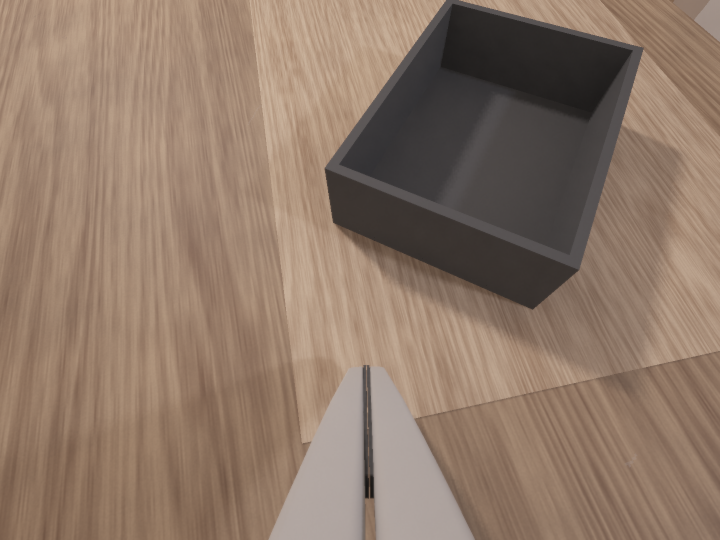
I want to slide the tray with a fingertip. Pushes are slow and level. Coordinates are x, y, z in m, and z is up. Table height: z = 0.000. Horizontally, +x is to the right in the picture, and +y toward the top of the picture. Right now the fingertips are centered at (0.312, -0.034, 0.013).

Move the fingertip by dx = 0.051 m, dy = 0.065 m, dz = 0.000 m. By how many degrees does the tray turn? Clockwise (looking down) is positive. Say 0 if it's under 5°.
-9

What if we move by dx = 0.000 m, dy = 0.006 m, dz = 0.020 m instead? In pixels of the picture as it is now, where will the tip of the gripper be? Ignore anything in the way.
(366, 342)

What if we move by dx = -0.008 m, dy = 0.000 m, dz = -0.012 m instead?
(345, 380)

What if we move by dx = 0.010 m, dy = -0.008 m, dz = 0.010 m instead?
(400, 394)
